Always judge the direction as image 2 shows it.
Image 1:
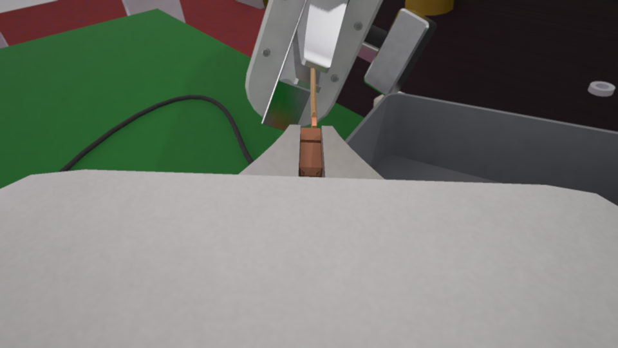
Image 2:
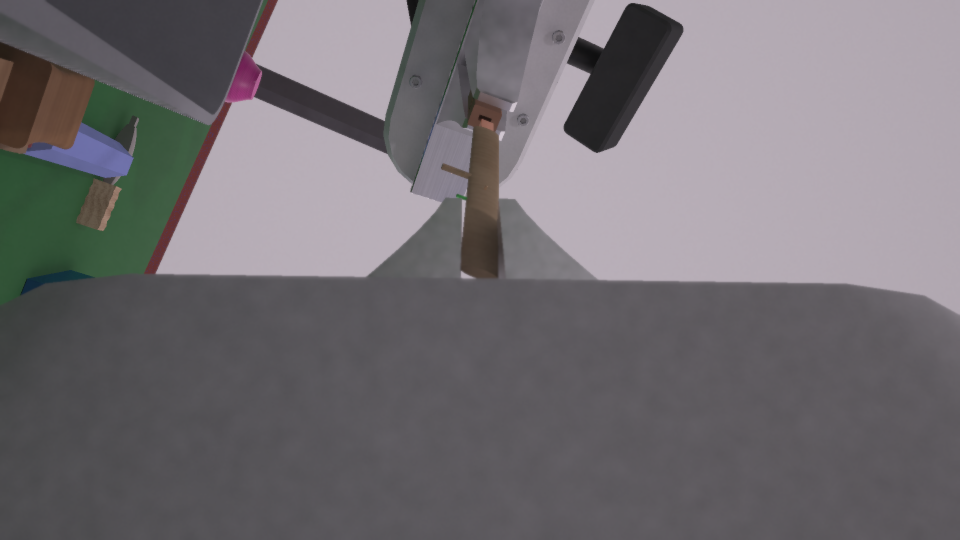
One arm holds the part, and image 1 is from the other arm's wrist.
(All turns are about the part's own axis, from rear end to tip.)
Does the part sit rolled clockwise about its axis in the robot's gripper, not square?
yes
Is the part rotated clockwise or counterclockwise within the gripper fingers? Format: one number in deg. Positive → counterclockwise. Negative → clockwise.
-20
